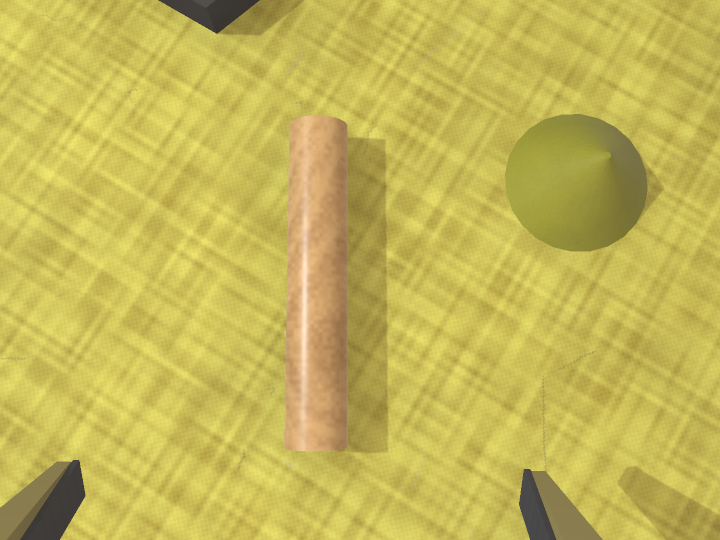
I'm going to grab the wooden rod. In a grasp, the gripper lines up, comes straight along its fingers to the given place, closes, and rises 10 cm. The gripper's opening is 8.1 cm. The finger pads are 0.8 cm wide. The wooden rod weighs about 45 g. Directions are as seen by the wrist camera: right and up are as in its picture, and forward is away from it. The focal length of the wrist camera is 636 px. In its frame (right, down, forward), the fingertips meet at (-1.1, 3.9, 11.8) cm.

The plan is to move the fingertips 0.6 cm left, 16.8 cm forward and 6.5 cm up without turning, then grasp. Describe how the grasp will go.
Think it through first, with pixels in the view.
Open fingertips: (233, 209) and (413, 213)
Their height above the table: 0.8 cm
Way in: clear.
The fingers overlap it by 2.3 cm from their tips.
Width at the pads: 2.5 cm
Once gripped, the pads press on it head-on.
Weight: about 45 g
Center of mass: (317, 280)
The pads can hold that.
Answer: It's held firmly, and lifts cleanly.

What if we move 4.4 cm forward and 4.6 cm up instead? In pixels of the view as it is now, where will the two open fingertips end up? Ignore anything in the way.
(157, 238) and (477, 244)
